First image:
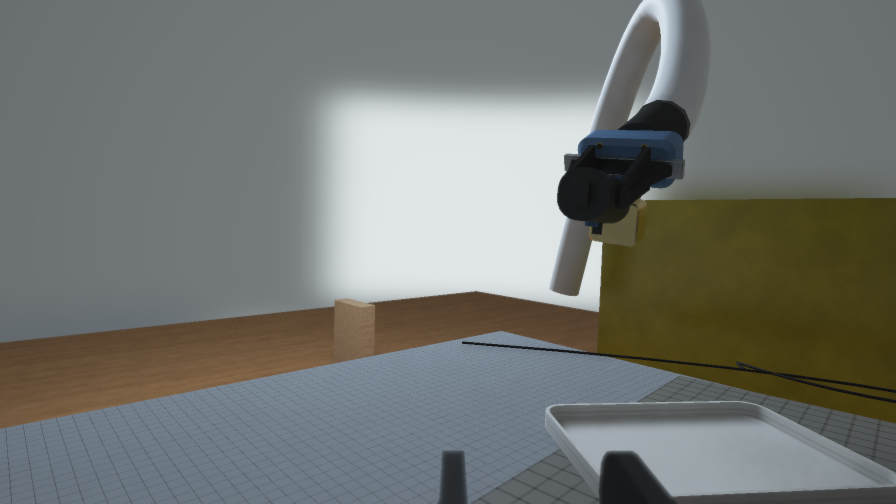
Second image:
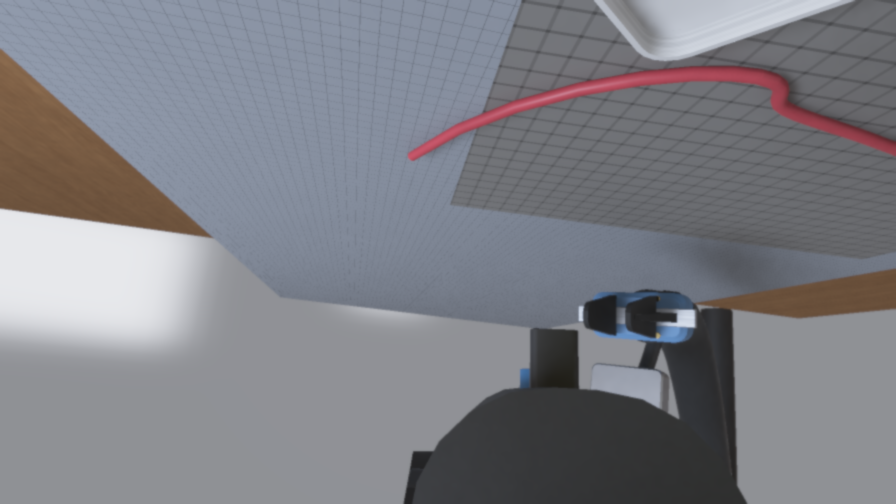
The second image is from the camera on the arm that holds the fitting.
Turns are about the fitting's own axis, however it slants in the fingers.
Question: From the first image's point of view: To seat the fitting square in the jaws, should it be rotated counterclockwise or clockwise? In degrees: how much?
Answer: 3° clockwise
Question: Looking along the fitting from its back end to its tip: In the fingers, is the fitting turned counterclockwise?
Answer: no
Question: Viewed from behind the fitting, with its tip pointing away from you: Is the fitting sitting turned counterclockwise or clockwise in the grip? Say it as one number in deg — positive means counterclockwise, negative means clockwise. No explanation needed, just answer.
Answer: -3
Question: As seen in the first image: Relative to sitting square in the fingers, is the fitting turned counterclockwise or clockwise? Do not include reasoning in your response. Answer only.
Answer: counterclockwise
